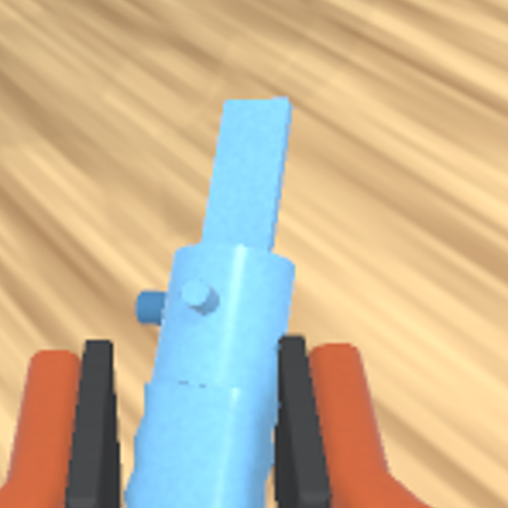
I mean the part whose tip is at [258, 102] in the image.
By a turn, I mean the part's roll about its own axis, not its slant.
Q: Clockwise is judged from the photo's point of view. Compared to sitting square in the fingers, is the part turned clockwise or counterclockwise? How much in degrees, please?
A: 22 degrees counterclockwise

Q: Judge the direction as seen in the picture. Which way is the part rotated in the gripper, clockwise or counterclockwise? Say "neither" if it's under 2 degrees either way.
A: counterclockwise

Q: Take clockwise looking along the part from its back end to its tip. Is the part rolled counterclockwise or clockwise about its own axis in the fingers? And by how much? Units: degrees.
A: 22 degrees counterclockwise

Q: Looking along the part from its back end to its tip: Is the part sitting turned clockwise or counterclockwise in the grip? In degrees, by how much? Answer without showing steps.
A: 22 degrees counterclockwise
